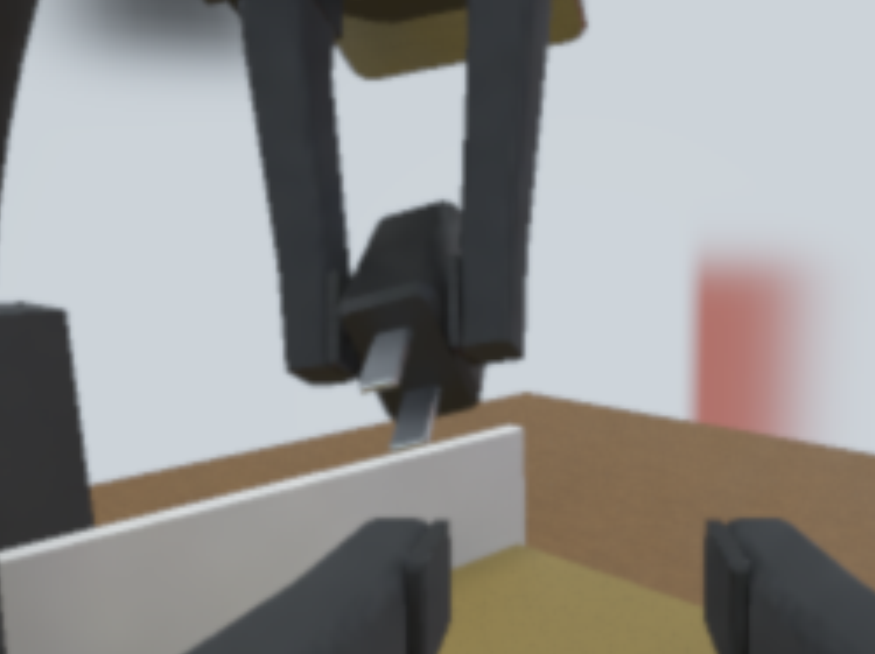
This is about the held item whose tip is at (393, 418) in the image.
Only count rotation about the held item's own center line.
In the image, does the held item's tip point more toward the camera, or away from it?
toward
